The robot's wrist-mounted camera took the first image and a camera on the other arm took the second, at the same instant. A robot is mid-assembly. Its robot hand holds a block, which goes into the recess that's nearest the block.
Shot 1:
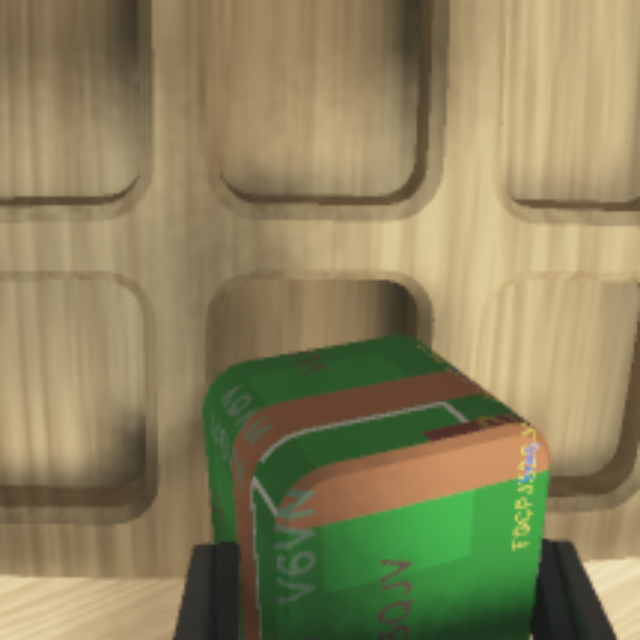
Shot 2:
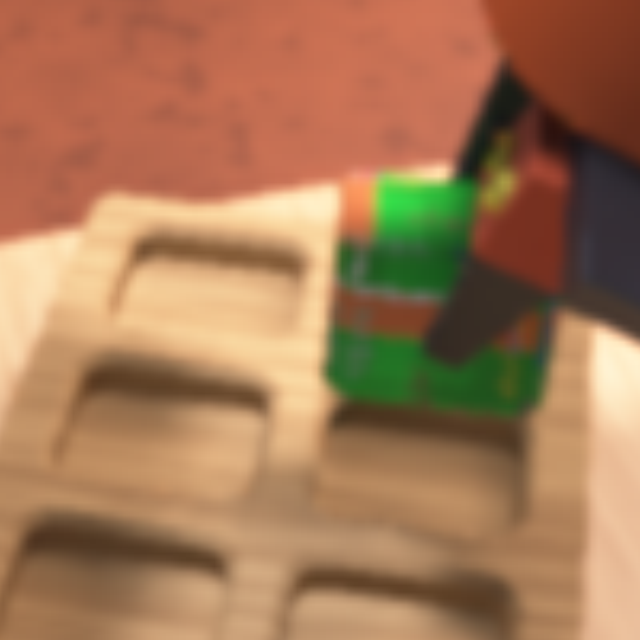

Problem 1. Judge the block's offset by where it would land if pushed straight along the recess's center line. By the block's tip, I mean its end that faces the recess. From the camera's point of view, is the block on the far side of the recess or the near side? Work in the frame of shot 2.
The near side
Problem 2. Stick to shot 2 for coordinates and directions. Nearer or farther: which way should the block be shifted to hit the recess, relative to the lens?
Farther
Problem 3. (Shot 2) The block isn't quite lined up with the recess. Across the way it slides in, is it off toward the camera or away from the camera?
toward
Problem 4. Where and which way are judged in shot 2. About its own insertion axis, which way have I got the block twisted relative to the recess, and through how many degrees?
Counterclockwise, through 5 degrees.
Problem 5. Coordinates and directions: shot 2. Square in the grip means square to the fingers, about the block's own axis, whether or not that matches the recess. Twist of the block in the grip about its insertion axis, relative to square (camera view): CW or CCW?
CCW
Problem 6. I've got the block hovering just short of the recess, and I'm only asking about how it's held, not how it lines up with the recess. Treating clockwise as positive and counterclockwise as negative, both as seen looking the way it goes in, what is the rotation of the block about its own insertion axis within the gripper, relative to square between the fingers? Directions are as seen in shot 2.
-4°
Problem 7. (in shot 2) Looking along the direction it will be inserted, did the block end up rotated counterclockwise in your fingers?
Yes
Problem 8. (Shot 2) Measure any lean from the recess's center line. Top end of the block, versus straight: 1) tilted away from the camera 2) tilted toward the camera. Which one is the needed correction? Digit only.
2
